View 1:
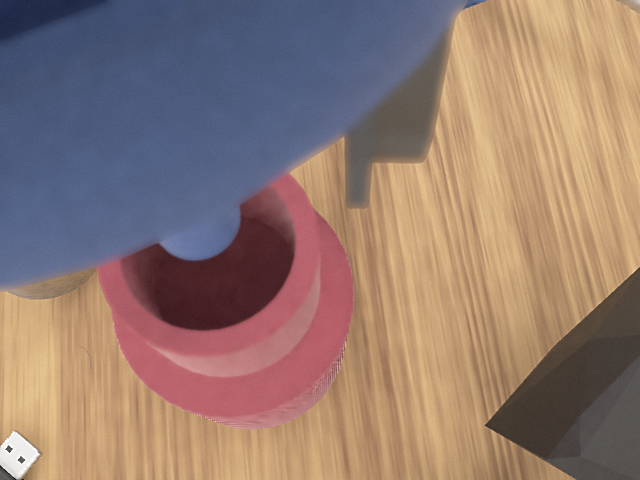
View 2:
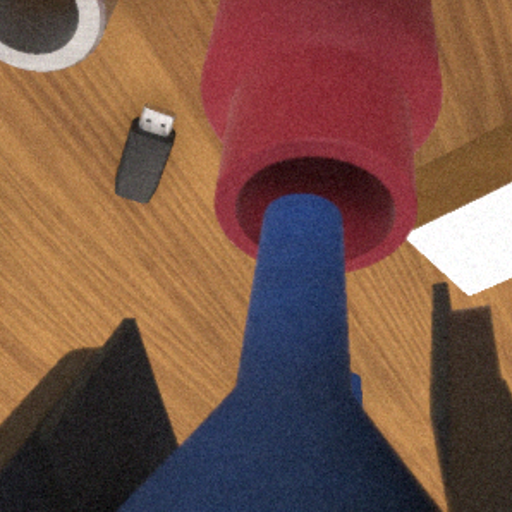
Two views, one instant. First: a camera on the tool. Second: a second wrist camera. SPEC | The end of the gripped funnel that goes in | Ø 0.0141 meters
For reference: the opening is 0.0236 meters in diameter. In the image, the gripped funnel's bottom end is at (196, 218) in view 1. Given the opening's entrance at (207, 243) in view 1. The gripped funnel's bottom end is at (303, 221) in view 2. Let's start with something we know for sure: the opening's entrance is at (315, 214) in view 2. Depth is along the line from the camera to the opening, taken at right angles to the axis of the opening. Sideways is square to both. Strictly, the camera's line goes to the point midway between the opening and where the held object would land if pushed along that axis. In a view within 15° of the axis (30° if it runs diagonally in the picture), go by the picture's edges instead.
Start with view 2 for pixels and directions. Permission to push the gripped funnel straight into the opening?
Yes. It's lined up and straight, so guide it straight in.
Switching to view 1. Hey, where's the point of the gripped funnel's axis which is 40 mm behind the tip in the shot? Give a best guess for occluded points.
(98, 23)
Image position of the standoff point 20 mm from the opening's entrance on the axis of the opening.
(176, 183)
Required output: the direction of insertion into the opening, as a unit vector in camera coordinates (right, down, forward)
[0.01, 0.32, 0.95]
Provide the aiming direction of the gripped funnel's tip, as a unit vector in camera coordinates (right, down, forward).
[0.01, 0.32, 0.95]
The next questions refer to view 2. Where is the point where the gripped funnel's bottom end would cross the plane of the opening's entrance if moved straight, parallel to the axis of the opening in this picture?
(304, 204)
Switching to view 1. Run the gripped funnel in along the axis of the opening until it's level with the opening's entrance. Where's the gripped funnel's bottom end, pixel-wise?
(201, 226)
